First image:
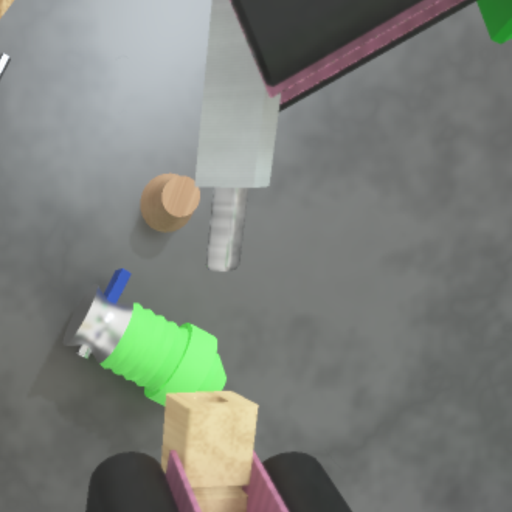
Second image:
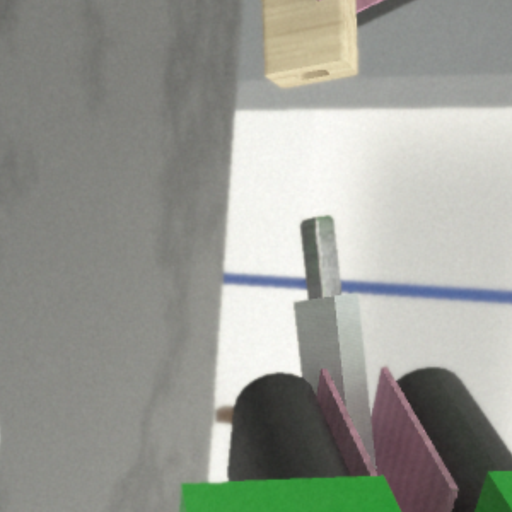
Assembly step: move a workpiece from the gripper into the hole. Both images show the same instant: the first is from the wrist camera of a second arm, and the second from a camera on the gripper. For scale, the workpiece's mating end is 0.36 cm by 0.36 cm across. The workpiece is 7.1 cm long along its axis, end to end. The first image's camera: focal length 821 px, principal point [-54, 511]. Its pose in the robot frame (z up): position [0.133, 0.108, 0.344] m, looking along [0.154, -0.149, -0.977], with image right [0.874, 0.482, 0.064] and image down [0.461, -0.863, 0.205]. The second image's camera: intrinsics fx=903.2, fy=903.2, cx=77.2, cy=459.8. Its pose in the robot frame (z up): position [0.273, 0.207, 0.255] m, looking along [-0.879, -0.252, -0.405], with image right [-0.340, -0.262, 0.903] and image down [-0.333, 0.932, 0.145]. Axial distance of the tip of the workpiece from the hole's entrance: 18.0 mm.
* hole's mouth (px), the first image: [210, 399]
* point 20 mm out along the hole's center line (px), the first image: [223, 254]

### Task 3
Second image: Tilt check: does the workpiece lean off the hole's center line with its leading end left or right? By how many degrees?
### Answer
left, 4°

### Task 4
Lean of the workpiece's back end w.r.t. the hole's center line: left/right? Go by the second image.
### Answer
right

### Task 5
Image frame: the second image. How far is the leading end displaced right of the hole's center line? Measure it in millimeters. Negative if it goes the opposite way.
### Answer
-0.1
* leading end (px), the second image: [316, 217]
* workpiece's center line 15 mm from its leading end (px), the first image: [235, 149]
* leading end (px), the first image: [222, 269]
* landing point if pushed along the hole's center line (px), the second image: [311, 75]
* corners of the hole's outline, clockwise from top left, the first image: [191, 396], [218, 395], [230, 401], [202, 403]
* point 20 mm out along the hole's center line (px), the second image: [317, 232]
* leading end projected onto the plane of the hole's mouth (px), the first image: [210, 399]
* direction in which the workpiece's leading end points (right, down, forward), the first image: [0.03, 0.91, 0.41]
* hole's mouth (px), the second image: [312, 74]

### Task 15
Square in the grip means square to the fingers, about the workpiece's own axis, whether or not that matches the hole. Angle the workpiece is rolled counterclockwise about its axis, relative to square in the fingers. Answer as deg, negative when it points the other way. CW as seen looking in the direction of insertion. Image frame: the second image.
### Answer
-24
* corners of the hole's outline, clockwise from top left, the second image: [292, 75], [324, 68], [331, 74], [299, 80]

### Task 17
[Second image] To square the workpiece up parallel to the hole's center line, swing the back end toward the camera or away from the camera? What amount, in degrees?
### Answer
0°

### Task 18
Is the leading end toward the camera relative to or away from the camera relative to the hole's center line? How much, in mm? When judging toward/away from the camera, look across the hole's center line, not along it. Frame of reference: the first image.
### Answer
away, 0.1 mm

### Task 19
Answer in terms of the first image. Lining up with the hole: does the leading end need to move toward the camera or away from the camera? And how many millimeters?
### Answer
toward, 0.1 mm
